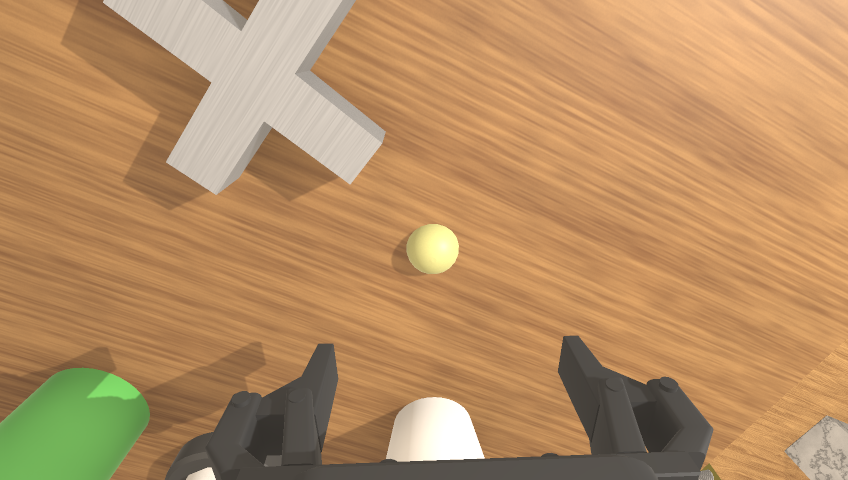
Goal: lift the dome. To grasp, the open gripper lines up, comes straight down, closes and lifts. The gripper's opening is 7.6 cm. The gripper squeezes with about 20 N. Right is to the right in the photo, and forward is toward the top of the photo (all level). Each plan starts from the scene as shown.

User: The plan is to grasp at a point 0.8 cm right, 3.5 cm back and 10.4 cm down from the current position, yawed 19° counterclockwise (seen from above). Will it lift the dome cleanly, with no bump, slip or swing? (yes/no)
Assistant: no

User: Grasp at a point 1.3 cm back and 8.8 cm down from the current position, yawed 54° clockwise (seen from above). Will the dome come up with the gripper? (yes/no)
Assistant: no

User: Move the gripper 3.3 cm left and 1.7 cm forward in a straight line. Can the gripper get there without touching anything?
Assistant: Yes

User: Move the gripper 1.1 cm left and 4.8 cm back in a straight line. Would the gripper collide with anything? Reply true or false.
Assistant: false
